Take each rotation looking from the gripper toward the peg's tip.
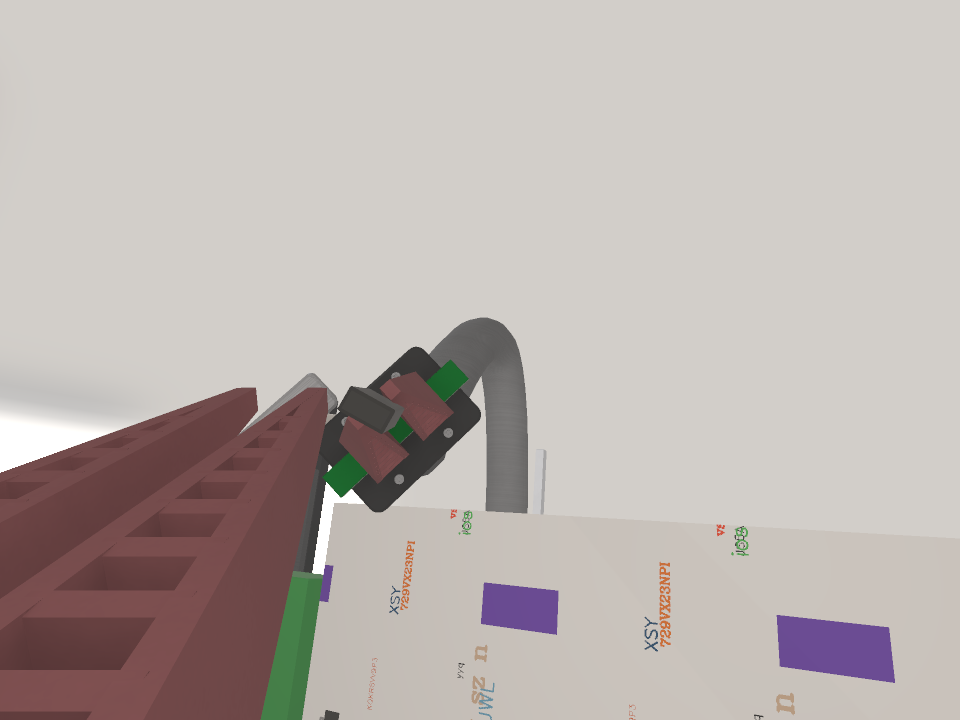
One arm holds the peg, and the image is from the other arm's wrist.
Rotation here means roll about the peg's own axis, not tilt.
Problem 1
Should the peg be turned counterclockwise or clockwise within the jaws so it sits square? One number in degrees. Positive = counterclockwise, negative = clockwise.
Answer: +18

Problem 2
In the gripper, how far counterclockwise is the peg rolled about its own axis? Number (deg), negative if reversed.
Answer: -18
